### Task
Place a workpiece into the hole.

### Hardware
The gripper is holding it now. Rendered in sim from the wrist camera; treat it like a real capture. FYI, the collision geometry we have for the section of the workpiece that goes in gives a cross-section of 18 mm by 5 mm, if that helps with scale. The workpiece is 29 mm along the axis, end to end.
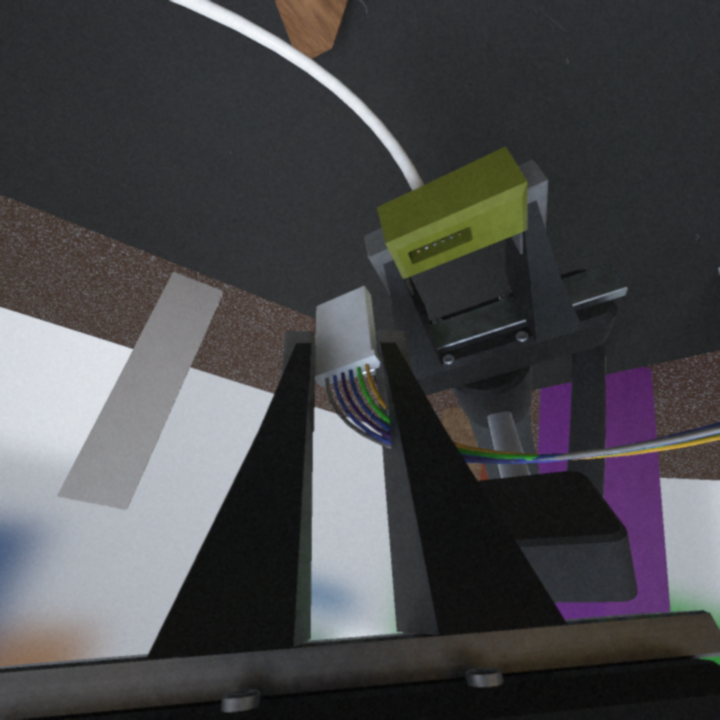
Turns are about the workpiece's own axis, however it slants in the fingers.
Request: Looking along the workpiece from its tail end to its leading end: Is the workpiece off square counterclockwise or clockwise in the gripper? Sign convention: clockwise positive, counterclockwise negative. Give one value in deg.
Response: -30

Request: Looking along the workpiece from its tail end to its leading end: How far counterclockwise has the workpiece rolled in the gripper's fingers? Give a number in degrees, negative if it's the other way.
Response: 30

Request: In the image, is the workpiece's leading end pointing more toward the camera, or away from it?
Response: Away
